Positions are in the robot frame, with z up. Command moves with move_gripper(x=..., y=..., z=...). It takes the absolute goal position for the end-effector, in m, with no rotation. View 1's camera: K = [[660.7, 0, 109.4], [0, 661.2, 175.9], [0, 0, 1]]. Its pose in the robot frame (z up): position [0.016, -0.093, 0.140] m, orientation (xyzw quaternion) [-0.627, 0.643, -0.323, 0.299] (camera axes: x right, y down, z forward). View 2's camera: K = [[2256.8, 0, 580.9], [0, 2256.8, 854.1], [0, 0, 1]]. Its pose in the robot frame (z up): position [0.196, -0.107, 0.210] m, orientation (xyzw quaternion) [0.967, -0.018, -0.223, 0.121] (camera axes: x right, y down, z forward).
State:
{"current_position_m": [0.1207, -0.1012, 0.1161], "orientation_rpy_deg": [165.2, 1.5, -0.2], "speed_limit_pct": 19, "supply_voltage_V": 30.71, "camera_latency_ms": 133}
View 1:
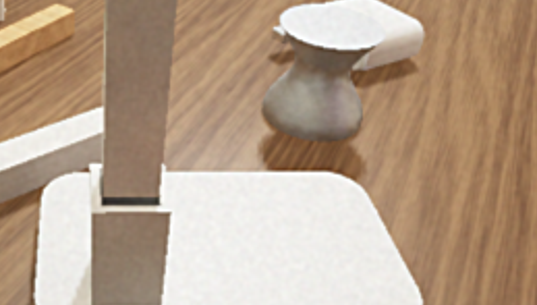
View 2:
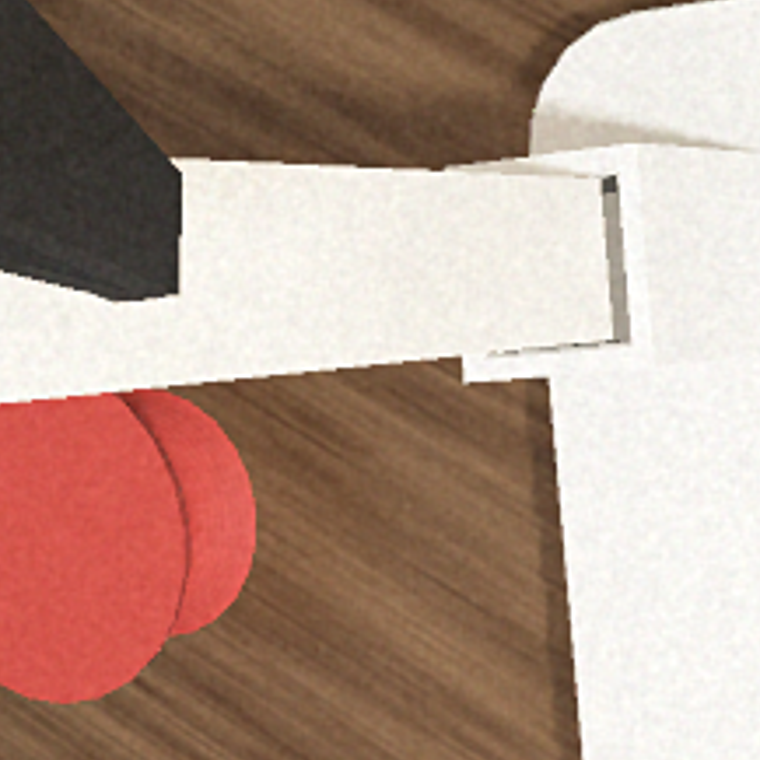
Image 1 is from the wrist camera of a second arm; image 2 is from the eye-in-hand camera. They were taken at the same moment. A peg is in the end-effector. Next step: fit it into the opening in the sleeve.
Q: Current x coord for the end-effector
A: 0.1207

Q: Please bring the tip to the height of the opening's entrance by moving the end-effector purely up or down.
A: move_gripper(x=0.1207, y=-0.1012, z=0.1143)
